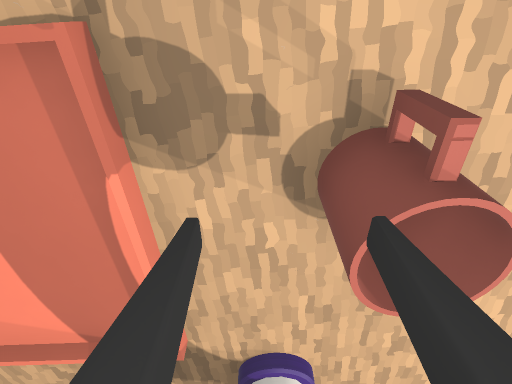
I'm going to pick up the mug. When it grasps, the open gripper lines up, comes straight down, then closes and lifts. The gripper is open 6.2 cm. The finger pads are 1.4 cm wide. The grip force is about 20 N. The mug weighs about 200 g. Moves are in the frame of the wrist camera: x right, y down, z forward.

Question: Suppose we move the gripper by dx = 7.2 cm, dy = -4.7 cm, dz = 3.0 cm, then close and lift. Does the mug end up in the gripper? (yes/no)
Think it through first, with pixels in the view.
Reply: Open fingertips: (364, 122) and (495, 121)
Their height above the table: 4.5 cm
Way in: clear.
The fingers overlap it by 2.6 cm from their tips.
Width at the pads: 1.1 cm
Once gripped, the pads press on it head-on.
Weight: about 200 g
Center of mass: (393, 199), 5.1 cm horizontally from the middle of where it's gripped
The pads can hold that.
Answer: yes

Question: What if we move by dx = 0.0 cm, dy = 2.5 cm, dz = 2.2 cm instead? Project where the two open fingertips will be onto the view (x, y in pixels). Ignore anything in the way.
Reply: (210, 279) and (349, 278)

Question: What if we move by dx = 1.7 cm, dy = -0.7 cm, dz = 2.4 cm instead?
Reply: (247, 209) and (385, 207)

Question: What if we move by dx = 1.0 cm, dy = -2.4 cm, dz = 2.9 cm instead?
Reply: (233, 171) and (365, 170)

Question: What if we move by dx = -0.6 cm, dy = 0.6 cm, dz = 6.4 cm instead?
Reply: (211, 227) and (315, 226)

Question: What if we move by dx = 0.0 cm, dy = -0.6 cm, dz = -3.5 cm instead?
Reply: (172, 225) and (426, 223)

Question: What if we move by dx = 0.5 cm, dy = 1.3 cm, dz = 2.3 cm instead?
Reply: (222, 252) and (360, 251)
